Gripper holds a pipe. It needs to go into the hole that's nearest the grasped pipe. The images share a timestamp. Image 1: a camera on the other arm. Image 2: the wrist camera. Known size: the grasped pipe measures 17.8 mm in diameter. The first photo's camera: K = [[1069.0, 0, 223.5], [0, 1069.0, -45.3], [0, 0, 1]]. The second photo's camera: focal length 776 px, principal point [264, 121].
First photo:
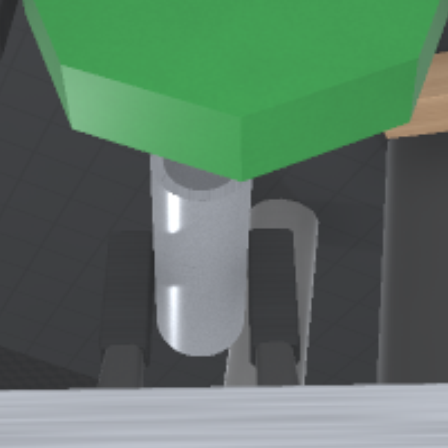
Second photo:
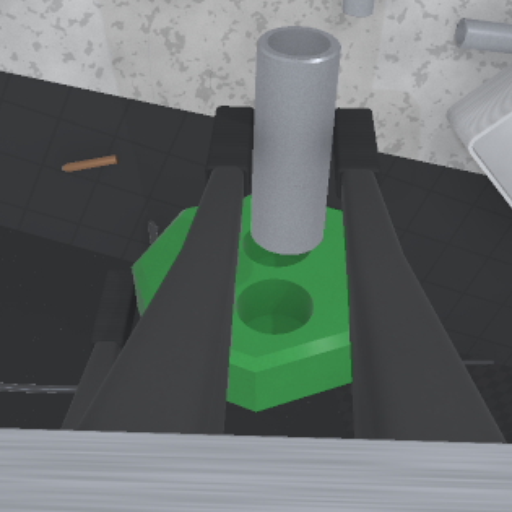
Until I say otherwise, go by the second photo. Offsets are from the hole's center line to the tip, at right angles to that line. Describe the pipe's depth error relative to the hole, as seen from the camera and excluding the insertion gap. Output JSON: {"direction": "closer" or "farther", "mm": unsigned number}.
{"direction": "farther", "mm": 4}

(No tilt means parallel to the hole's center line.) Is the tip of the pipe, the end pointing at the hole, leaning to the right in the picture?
No

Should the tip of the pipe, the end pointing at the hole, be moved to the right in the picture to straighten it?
Yes

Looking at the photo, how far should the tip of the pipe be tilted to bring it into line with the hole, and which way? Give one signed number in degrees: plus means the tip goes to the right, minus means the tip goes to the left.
2°

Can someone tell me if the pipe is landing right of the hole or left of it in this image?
It's landing right of it.

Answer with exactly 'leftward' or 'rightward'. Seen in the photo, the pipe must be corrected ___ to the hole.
leftward

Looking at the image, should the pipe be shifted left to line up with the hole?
Yes
